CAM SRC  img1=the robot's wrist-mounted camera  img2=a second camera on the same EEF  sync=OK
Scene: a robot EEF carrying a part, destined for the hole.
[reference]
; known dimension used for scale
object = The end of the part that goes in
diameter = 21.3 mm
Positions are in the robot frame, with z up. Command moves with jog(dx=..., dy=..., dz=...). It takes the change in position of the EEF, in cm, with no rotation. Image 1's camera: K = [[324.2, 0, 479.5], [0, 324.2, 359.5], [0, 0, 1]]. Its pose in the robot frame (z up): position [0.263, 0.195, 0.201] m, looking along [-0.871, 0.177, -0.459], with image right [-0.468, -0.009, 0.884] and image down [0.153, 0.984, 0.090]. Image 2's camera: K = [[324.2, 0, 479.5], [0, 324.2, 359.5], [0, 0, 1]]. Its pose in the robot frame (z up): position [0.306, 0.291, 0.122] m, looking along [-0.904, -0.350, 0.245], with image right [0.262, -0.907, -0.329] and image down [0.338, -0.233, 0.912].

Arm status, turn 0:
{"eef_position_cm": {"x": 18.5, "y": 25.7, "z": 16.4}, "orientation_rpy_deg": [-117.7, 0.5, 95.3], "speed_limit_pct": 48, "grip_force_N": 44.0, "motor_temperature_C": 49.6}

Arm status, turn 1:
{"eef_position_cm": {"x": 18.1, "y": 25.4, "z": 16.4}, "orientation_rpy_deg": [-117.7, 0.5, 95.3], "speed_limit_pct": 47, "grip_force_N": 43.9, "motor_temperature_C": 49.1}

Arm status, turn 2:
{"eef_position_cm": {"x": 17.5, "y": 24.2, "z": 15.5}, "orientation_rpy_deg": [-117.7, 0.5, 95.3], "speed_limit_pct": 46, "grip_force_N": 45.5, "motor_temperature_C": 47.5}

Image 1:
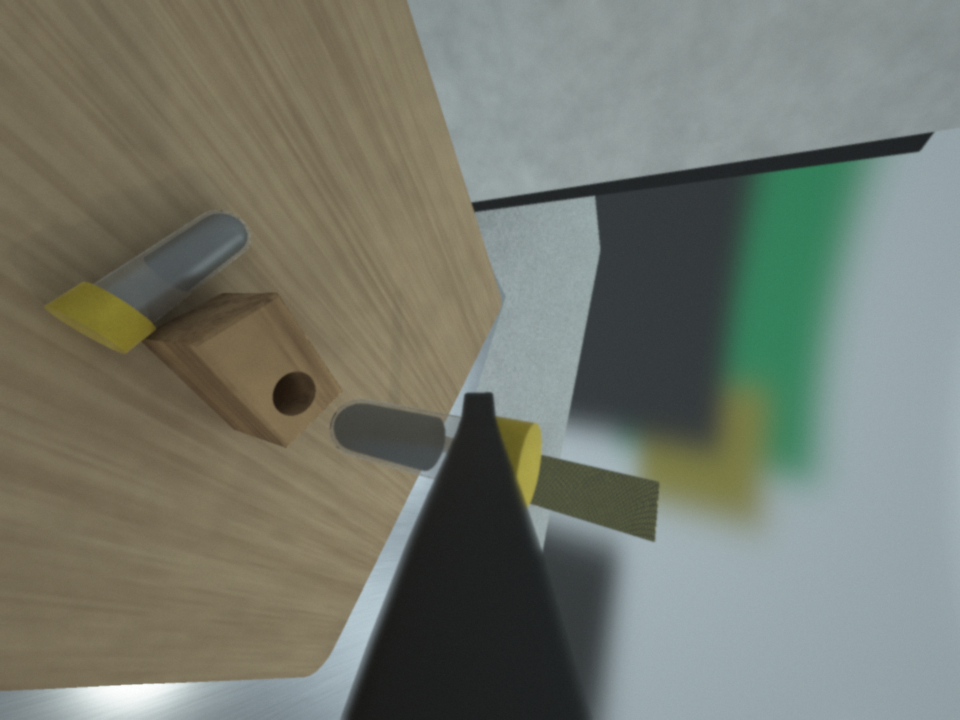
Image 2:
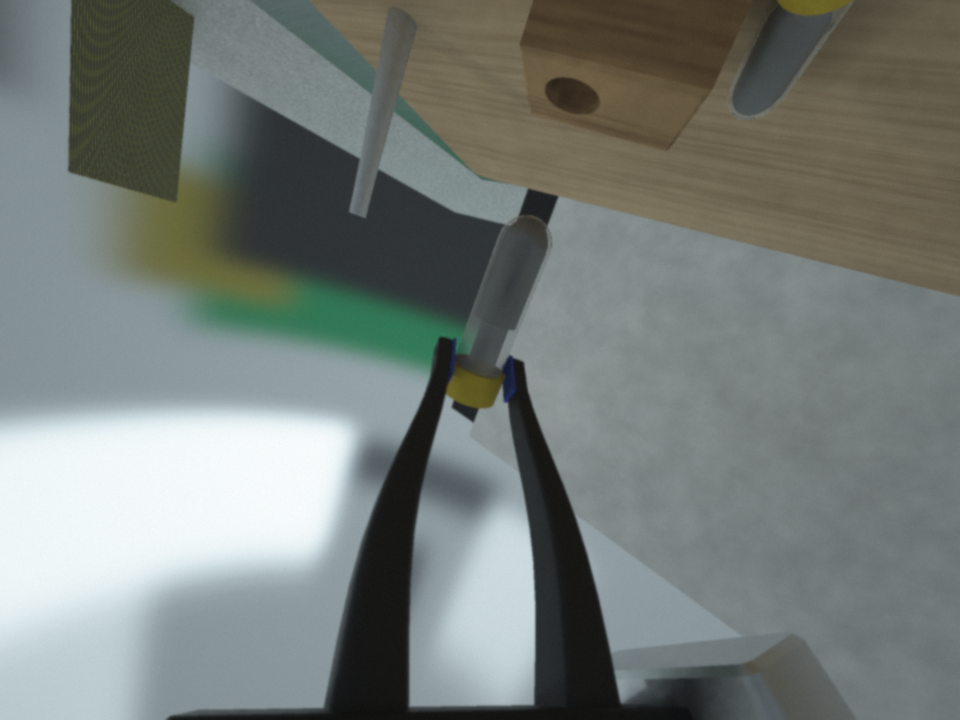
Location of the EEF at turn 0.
{"x": 18.5, "y": 25.7, "z": 16.4}
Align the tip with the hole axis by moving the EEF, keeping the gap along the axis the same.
jog(dx=-1.2, dy=-0.2, dz=0.0)
